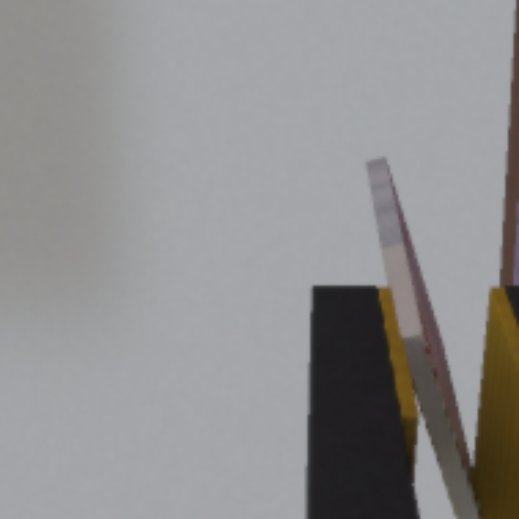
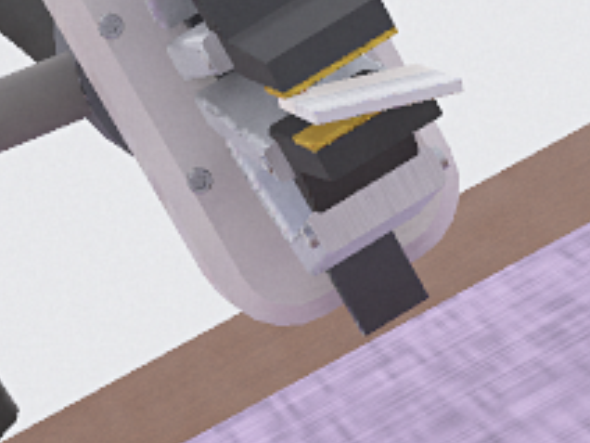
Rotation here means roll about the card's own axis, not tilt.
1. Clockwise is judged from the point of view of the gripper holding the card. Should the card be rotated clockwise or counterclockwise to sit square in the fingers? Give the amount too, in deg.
Clockwise, 18.0°
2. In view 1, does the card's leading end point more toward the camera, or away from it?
Away
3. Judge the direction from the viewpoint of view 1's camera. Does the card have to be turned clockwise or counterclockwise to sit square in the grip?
Clockwise
